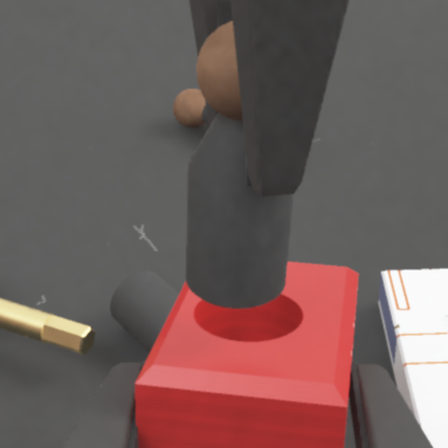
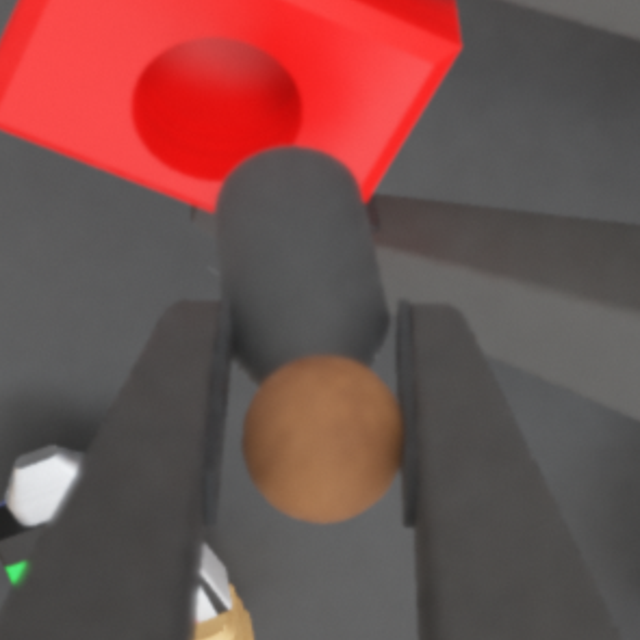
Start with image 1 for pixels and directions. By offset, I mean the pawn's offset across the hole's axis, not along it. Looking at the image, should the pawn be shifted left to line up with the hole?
No

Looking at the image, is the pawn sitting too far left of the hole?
Yes

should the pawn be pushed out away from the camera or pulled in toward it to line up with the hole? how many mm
pushed out away from the camera, 8.3 mm

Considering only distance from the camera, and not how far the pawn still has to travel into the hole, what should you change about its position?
Move it farther from the camera

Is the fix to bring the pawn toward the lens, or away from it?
Away from the lens, 8.3 mm.

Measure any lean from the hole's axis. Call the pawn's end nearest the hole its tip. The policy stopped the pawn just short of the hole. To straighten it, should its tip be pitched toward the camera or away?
Its tip should be pitched toward the camera.

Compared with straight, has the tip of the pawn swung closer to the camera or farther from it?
farther

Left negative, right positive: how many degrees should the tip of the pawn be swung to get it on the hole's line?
2°

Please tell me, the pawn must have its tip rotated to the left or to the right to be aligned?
To the right.
